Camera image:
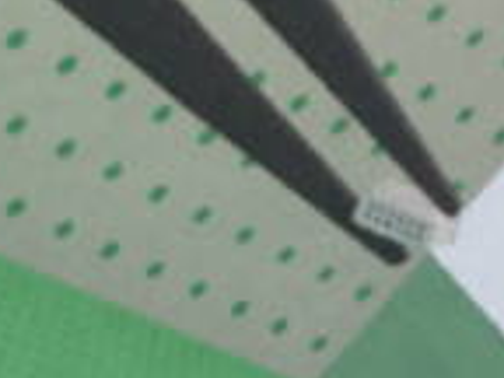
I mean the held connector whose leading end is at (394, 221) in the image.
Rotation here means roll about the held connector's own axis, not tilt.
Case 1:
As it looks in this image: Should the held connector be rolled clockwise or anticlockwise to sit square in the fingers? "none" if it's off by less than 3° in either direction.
clockwise
